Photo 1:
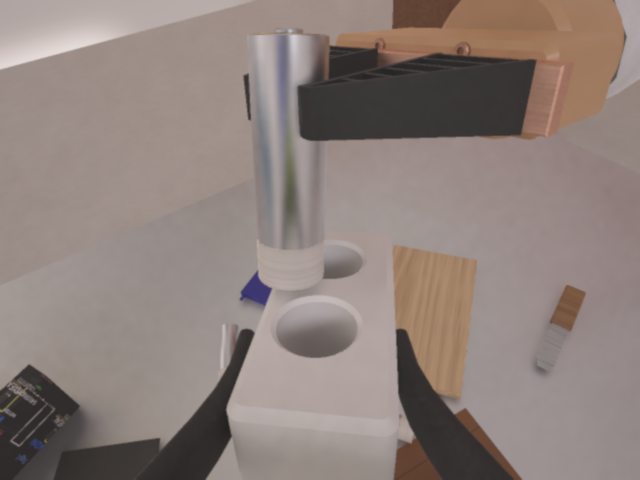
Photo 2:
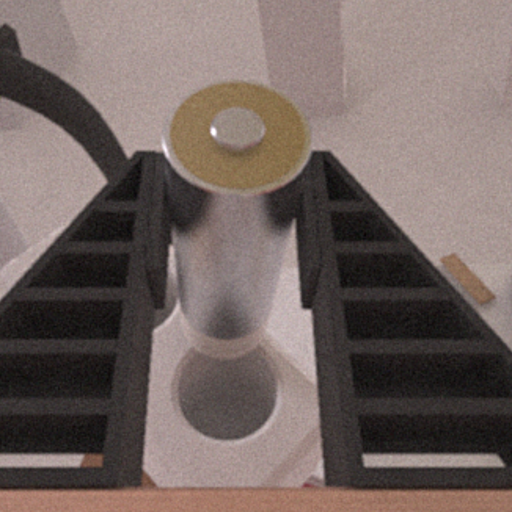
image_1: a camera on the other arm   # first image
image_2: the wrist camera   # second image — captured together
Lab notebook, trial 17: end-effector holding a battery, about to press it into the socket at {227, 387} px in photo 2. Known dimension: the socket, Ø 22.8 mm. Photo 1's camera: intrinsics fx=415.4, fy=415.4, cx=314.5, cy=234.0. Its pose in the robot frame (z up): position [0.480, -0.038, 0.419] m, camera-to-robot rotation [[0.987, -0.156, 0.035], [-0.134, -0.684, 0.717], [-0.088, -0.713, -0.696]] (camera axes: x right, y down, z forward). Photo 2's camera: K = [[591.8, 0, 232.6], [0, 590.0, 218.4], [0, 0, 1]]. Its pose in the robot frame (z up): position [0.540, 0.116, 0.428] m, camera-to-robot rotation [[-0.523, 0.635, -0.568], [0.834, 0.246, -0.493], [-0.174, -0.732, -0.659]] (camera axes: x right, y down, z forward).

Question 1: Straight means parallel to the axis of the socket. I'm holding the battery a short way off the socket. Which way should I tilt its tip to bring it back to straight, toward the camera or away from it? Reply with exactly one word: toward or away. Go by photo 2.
toward
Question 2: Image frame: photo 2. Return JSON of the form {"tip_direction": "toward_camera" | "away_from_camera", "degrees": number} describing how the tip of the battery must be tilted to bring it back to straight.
{"tip_direction": "toward_camera", "degrees": 5}
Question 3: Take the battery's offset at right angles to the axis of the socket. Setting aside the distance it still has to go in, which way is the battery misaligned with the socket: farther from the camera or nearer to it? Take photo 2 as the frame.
Farther
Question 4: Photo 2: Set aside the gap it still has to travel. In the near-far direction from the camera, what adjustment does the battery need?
Move it nearer the camera.
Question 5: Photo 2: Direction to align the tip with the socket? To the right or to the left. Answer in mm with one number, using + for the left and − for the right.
-0.2
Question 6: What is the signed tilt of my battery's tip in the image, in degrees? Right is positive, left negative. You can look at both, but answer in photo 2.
-2°
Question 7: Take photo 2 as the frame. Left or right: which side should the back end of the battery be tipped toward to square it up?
Left
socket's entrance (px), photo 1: [330, 257]
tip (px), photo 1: [291, 274]
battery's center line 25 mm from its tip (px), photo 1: [290, 201]
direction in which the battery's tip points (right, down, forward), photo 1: [-0.01, 0.91, 0.41]
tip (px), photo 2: [224, 317]
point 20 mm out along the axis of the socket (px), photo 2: [226, 351]
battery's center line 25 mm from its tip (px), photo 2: [227, 272]
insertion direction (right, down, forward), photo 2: [0.00, 0.59, 0.81]
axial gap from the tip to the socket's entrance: 1.1 mm
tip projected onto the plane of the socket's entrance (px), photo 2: [224, 319]
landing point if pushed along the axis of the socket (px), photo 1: [291, 277]
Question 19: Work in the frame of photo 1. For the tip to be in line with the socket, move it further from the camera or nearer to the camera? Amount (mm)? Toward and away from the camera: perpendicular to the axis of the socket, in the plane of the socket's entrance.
10.5 mm further
